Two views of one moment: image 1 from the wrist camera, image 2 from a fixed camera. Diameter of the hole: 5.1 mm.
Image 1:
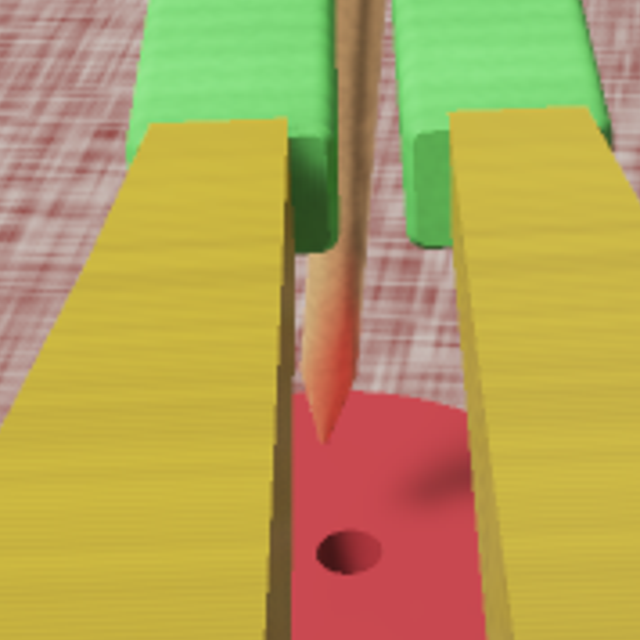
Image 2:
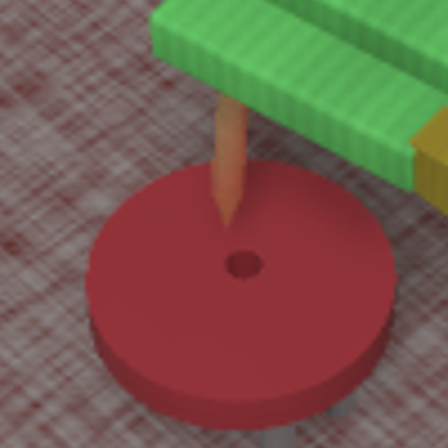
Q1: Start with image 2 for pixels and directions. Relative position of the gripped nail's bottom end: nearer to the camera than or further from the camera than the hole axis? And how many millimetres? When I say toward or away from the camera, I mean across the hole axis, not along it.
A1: 0 mm
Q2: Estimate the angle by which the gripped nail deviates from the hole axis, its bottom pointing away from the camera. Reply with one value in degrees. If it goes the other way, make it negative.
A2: -4.9
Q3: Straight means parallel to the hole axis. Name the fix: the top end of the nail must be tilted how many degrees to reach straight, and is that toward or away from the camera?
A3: 4.9 degrees toward the camera
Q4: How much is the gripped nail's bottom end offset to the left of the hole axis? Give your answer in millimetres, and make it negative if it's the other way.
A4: 2
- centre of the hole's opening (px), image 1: [349, 552]
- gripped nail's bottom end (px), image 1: [324, 441]
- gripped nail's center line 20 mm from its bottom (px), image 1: [340, 210]
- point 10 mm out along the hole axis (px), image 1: [343, 443]
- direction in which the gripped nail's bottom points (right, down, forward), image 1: [-0.06, 0.92, 0.40]
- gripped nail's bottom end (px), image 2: [226, 224]
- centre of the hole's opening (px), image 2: [243, 264]
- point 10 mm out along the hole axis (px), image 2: [242, 218]
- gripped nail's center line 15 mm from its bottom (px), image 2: [230, 144]
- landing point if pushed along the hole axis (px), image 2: [227, 266]
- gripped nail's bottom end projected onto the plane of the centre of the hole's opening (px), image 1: [329, 538]
